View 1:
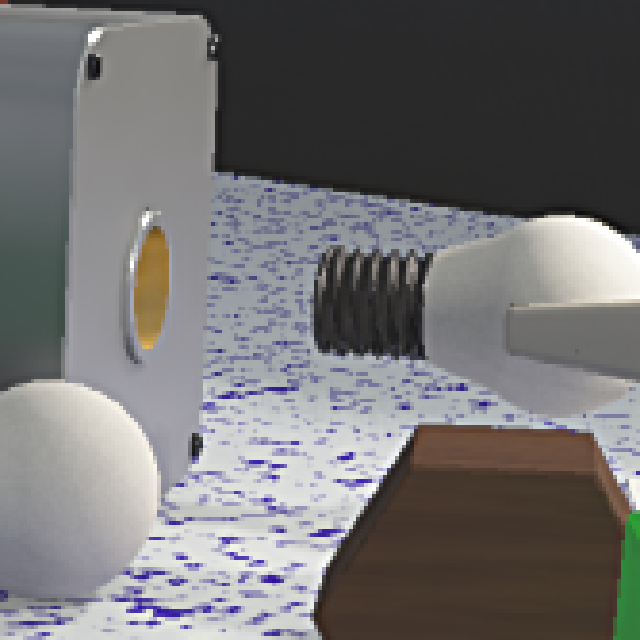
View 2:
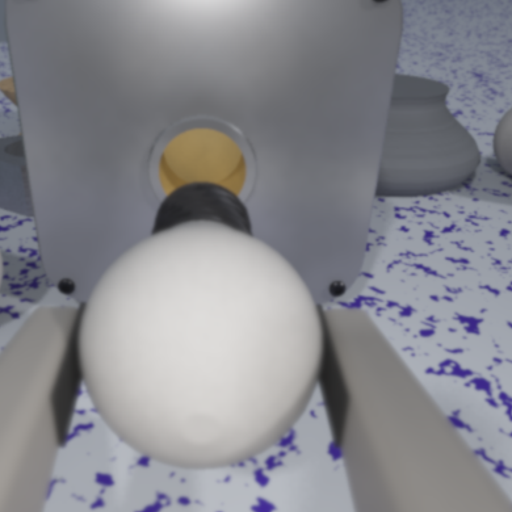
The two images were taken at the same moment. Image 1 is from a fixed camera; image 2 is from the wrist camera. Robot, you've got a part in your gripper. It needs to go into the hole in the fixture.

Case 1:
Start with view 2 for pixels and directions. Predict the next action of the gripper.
It's lined up and straight, so push it straight in.
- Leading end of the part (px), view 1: (324, 299)
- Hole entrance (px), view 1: (152, 287)
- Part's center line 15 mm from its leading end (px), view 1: (422, 306)
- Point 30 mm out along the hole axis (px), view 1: (345, 301)
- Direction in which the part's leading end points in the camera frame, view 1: [-0.98, -0.06, 0.19]
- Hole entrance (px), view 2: (202, 172)
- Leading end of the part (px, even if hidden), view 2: (202, 225)
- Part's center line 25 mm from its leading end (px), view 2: (201, 300)
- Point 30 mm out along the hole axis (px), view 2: (201, 233)
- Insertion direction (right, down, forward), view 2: [-0.01, -0.53, 0.85]
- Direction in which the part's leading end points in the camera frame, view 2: [-0.01, -0.53, 0.85]
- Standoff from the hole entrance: 26.8 mm
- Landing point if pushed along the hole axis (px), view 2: (202, 172)
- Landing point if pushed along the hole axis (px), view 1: (152, 287)
